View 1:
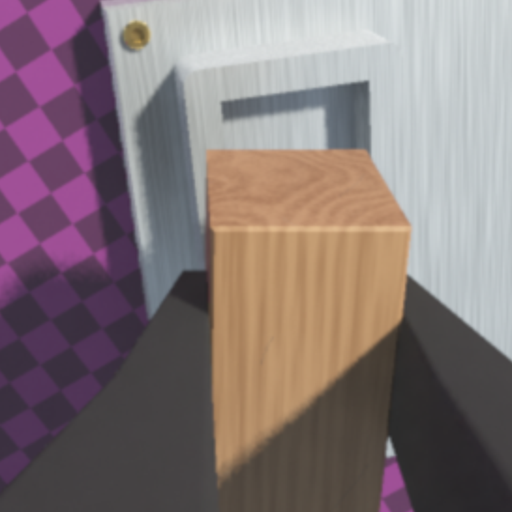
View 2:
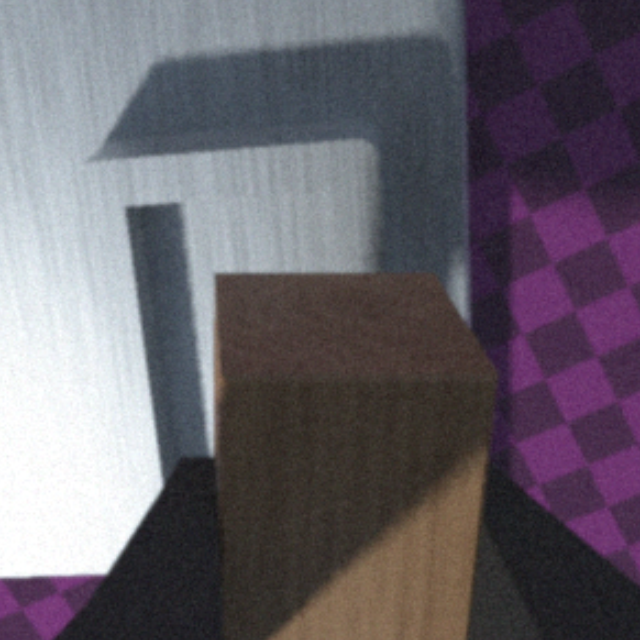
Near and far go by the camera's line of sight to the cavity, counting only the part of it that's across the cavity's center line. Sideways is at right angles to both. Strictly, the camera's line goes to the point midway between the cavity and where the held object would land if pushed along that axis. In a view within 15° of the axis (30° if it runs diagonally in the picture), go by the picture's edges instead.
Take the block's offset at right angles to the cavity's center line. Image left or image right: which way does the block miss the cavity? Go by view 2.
Image right

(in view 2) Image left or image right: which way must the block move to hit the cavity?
Image left

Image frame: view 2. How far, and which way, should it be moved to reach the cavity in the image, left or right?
11 mm left

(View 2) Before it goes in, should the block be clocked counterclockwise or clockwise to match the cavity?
counterclockwise

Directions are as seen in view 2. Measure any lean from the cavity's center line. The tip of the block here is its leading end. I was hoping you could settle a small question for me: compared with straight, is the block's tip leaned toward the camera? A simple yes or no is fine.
No

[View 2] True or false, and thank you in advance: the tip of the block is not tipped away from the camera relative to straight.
False

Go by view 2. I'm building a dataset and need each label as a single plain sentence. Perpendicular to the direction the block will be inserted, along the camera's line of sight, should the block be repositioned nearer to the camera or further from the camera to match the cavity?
It should be repositioned further from the camera.

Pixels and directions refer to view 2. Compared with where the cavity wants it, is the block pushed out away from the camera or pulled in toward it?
Pulled in

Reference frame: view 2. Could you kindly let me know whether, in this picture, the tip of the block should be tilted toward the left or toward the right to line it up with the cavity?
The tip should be tilted toward the right.

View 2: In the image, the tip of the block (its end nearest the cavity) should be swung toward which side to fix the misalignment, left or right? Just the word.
right

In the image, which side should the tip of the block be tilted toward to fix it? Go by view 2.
Right
